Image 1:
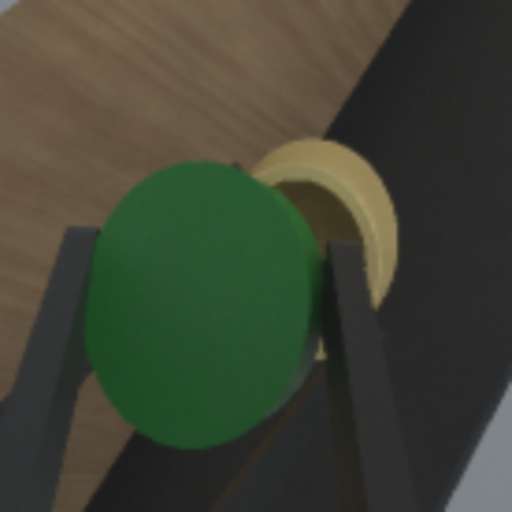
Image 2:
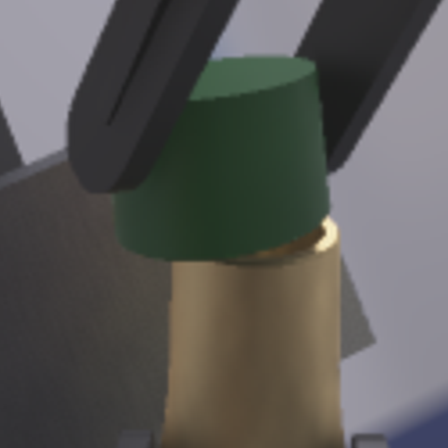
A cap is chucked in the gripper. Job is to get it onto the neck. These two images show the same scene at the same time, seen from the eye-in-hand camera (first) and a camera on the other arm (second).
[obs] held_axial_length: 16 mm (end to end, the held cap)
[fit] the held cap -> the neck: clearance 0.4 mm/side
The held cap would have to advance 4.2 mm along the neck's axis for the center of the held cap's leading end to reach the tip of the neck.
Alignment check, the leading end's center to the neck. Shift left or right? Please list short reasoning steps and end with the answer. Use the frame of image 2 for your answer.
Leading end at [224, 218], neck at [257, 228]
Gap along the axis ≈ 4.2 mm
Pushed straight on, it lands at [223, 255]
Its miss has a component of 33.3 px left
Scale that way ≈ 8.21 px/mm
Offset = 33.3 / 8.21 = 4.1 mm
=> right
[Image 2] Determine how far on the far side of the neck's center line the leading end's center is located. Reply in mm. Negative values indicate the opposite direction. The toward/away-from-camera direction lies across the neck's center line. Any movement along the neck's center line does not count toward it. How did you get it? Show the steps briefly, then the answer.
Leading end at [224, 218], neck at [257, 228]
Gap along the axis ≈ 4.2 mm
Pushed straight on, it lands at [223, 255]
Its miss has a component of 26.9 px towards the camera
Scale that way ≈ 3.18 px/mm
Offset = 26.9 / 3.18 = 8.5 mm
=> -8.5
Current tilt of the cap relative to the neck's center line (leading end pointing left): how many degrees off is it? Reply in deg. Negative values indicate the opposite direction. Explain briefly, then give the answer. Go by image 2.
Leading end at [224, 218]
10 mm back along its center line: [215, 131]
If it were straight, that would be at [225, 131]
The difference has a component of 10.4 px left
At about 8.47 px/mm, that's 10.4 / 8.47 = 1.2 mm
Its rear end leans asin(1.2 / 10) = 7° that way, so its leading end points right
=> -7
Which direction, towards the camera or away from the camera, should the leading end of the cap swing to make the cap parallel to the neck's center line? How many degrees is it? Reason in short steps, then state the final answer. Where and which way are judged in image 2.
If it were straight, the cap would be seen about 71° from end-on
It's seen about 72° from end-on
Its rear end leans 72 - 71 = 1° away from the camera, so its leading end points towards the camera
=> 1° away
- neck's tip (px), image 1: [297, 258]
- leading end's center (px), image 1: [225, 292]
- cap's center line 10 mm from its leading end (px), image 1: [207, 293]
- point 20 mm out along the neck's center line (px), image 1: [286, 275]
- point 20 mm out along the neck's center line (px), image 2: [260, 68]
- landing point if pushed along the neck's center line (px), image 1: [229, 288]
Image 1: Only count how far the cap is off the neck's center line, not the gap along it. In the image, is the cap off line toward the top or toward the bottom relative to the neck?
Toward the bottom
